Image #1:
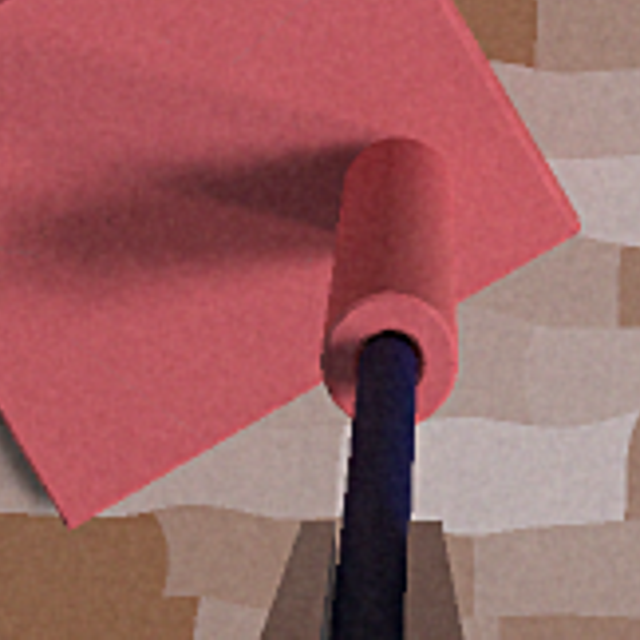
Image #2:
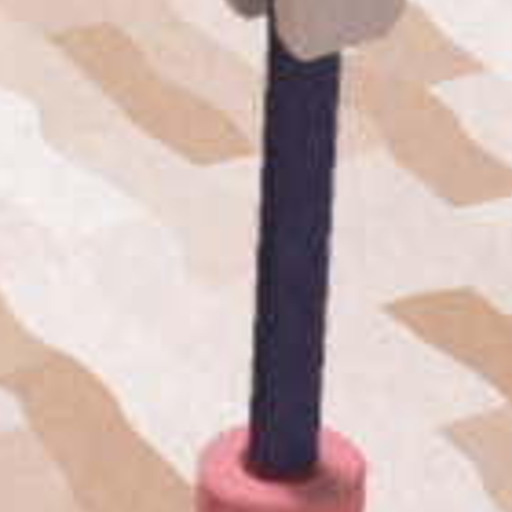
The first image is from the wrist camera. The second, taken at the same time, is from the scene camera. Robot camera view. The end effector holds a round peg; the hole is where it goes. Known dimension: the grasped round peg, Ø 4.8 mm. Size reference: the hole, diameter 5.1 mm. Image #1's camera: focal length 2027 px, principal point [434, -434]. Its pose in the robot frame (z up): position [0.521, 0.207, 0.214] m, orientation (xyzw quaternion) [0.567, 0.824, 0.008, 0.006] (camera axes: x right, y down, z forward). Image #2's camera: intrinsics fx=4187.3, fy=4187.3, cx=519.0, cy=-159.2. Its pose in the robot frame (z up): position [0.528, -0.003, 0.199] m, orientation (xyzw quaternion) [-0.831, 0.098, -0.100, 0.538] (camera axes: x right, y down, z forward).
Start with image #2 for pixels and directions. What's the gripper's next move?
It's lined up and straight, so slide it straight in.
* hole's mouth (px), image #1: [389, 363]
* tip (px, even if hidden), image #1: [388, 364]
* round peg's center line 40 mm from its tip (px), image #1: [368, 631]
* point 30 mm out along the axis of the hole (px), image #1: [379, 548]
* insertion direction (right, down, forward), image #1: [0.00, -0.02, 1.00]
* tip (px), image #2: [282, 459]
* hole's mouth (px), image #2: [281, 460]
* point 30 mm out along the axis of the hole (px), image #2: [300, 56]
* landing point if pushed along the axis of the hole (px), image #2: [282, 461]
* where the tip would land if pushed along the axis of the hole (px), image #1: [388, 363]
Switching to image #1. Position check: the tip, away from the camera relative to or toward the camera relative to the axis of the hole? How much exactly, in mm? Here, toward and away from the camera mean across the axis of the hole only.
0.0 mm
